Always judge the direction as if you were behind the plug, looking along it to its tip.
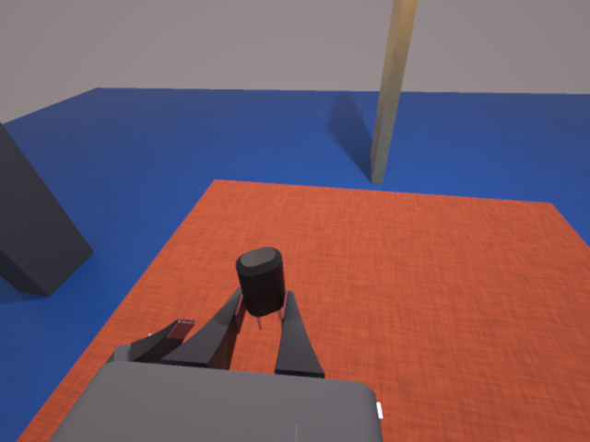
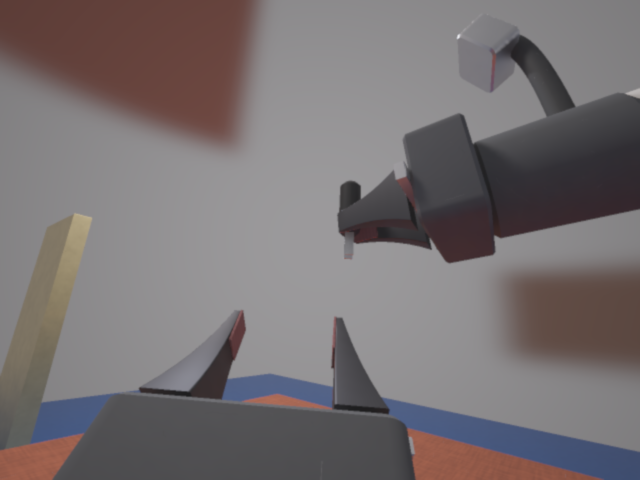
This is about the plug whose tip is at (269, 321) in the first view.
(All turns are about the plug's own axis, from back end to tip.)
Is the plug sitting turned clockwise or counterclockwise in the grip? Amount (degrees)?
27° counterclockwise
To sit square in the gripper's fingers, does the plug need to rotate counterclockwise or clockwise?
Clockwise
